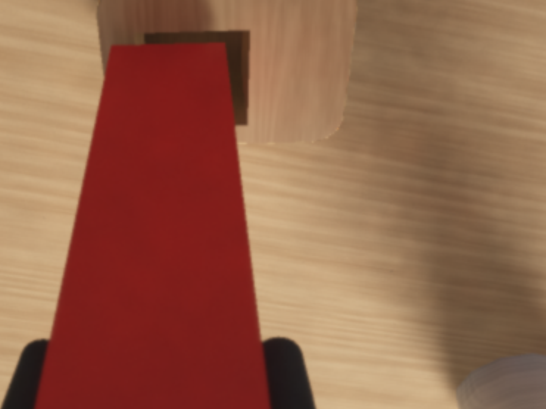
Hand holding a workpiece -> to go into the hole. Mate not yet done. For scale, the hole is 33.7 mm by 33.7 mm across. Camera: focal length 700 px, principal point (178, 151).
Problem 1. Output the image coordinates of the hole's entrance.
(193, 81)
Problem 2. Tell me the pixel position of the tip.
(169, 94)
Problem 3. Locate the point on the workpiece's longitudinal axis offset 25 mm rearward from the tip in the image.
(168, 138)
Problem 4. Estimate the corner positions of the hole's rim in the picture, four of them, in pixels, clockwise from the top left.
(134, 33), (250, 29), (247, 125), (142, 128)
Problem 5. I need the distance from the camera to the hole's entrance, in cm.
21.4 cm
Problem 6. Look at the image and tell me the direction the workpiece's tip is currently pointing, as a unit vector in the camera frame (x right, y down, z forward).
[0.01, -0.54, 0.84]
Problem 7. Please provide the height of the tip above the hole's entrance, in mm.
4.8
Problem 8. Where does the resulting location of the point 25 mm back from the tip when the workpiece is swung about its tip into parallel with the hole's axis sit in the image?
(167, 143)
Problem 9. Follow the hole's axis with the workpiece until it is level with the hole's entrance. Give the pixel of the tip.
(169, 85)
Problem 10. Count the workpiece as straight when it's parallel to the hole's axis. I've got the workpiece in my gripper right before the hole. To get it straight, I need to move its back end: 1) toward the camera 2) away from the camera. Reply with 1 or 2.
2
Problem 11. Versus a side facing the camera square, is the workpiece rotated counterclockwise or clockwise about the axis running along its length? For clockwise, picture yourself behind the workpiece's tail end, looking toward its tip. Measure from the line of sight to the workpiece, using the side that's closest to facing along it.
Counterclockwise
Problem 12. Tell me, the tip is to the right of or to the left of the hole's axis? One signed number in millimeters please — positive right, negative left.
-7.2
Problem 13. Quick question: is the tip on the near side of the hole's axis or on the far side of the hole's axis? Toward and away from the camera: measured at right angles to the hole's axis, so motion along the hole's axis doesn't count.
Far side
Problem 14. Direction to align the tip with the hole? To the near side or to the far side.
Near side
